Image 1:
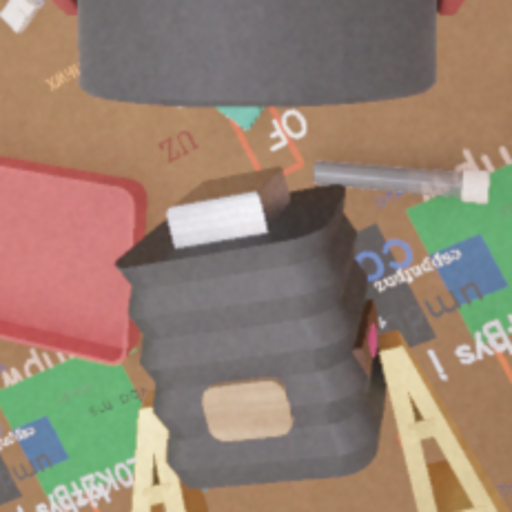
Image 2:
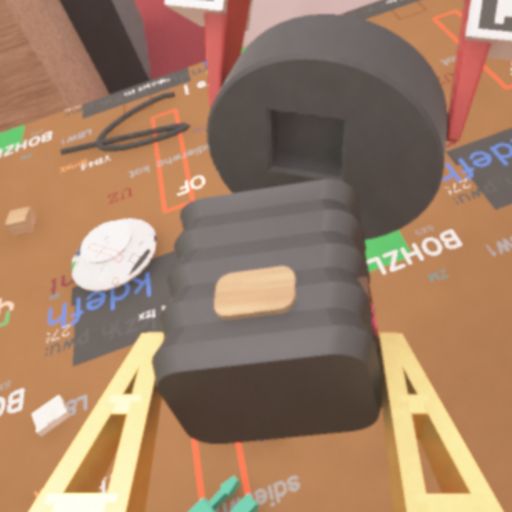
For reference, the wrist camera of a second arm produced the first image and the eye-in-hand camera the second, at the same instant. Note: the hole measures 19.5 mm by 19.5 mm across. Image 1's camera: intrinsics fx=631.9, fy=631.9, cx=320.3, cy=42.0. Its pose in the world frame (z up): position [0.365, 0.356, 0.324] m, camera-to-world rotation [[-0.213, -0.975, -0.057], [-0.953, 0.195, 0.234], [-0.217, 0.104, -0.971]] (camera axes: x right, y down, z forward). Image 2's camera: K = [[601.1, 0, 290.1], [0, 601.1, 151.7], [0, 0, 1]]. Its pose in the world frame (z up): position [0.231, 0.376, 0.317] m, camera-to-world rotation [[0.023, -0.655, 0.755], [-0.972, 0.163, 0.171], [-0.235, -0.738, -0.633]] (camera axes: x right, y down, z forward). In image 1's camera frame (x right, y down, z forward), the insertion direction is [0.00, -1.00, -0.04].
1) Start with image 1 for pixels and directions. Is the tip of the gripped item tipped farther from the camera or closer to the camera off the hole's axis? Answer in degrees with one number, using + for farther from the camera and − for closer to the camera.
2

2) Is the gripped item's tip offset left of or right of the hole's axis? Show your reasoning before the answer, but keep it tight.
Tip at (227, 186), hole at (239, 86)
Gap along the axis ≈ 20.0 mm
Pushed straight in, it lands at (226, 83)
Its miss has a component of 12.1 px left
Scale that way ≈ 5.36 px/mm
Offset = 12.1 / 5.36 = 2.3 mm
Final answer: left

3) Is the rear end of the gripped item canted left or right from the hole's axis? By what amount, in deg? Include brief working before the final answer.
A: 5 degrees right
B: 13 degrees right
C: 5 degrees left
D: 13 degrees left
Tip at (227, 186)
30 mm back along its center line: (264, 333)
If it were straight, that would be at (228, 337)
The difference has a component of 36.0 px right
At about 5.15 px/mm, that's 36.0 / 5.15 = 7.0 mm
Its rear end leans asin(7.0 / 30) = 13° that way, so its tip points left
Final answer: B

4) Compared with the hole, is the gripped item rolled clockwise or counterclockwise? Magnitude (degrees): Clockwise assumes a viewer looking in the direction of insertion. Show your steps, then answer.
Across its tip, its midline runs from (187, 193) to (268, 178)
Matched to the hole, that would run from (184, 196) to (270, 175)
So it's rolled about 11° counterclockwise
Final answer: counterclockwise, 11 degrees

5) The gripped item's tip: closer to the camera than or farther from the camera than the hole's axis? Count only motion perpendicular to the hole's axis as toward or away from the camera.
farther

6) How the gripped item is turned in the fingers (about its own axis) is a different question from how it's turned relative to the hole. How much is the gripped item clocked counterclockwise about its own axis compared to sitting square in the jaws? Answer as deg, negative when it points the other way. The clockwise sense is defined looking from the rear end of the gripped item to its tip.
12

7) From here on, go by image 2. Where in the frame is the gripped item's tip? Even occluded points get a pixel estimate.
(276, 212)

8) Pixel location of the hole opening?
(305, 146)

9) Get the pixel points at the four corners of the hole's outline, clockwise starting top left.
(269, 112), (343, 122), (340, 179), (271, 168)

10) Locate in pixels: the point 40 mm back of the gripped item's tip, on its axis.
(272, 357)

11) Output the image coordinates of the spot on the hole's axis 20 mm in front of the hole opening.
(287, 197)

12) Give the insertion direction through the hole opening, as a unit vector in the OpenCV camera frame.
[0.24, -0.62, 0.74]

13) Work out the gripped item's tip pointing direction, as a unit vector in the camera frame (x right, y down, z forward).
[0.00, -0.64, 0.77]

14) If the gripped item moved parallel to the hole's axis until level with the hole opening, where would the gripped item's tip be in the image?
(294, 161)

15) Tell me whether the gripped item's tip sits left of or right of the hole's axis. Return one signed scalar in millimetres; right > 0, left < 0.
-1.5

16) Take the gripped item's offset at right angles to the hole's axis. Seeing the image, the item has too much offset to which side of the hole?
The left
